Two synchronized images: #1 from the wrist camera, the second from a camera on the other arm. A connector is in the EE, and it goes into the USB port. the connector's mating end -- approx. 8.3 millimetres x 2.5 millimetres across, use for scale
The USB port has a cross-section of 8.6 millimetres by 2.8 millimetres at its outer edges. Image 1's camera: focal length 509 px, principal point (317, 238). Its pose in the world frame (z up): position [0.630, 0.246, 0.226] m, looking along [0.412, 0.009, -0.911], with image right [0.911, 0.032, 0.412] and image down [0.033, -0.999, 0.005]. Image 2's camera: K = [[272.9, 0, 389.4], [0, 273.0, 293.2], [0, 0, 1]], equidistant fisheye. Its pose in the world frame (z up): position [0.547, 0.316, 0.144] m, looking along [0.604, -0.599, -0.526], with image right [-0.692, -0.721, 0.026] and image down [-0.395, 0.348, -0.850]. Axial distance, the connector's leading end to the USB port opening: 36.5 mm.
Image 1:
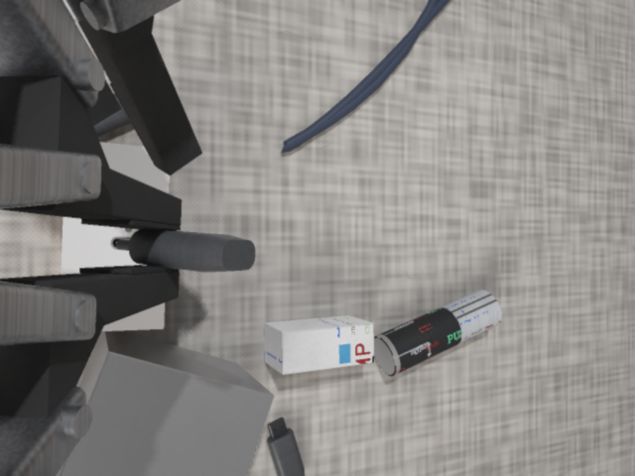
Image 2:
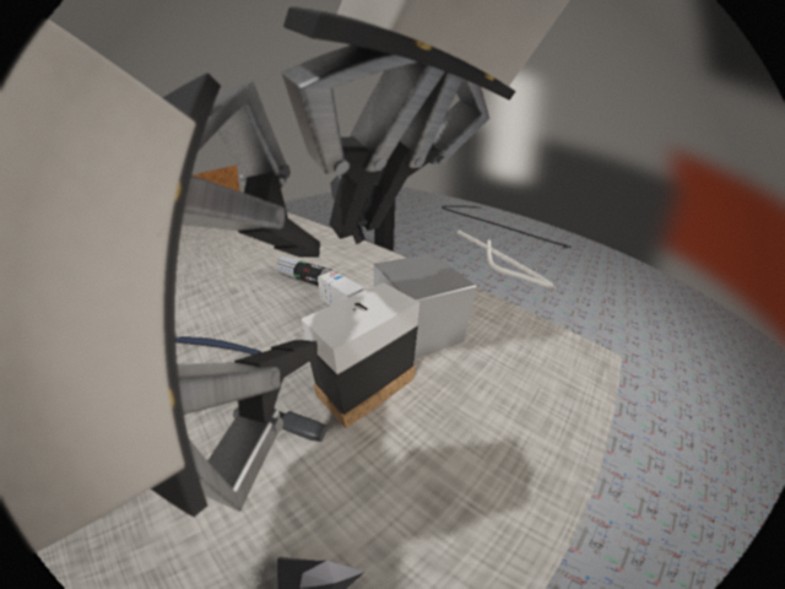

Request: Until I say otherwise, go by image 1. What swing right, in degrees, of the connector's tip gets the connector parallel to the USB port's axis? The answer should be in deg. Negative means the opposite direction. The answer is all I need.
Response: 35
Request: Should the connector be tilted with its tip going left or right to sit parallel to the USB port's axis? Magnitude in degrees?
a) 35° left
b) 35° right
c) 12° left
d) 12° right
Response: b
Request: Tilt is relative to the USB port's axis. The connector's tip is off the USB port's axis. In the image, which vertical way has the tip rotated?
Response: Up
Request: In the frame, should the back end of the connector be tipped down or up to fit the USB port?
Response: up
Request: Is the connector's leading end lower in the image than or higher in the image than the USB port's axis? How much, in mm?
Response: 0 mm
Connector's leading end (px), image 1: (130, 244)
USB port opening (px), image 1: (128, 243)
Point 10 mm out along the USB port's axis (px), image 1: (130, 243)
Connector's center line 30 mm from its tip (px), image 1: (228, 254)
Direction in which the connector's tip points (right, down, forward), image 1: [-0.86, -0.06, 0.51]
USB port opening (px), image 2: (361, 306)
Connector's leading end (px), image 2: (361, 242)
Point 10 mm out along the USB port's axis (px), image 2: (360, 290)
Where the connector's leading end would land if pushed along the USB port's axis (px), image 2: (363, 308)
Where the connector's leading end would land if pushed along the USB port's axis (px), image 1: (120, 242)
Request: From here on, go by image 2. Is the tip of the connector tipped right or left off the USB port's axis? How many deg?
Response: Right, 19°
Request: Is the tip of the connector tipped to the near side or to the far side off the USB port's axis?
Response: Near side
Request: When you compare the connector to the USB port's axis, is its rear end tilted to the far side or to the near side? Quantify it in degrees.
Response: Far side, 30°
